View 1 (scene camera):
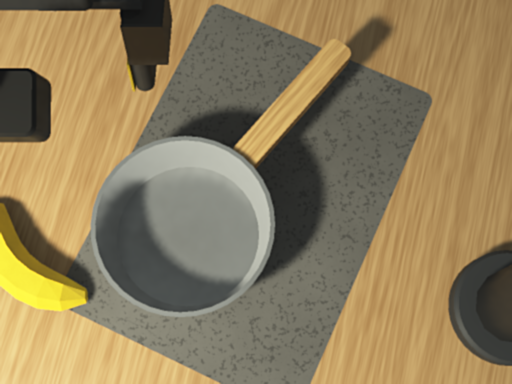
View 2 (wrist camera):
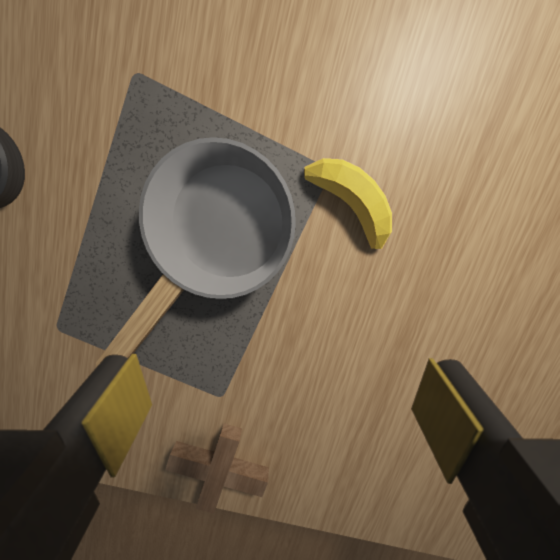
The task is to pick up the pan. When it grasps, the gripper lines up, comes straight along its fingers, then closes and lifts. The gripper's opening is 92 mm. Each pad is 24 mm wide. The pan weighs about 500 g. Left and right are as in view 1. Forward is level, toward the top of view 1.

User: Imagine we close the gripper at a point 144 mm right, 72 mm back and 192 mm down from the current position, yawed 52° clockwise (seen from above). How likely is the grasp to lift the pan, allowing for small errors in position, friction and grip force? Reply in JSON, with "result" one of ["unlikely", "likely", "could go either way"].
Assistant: {"result": "unlikely"}
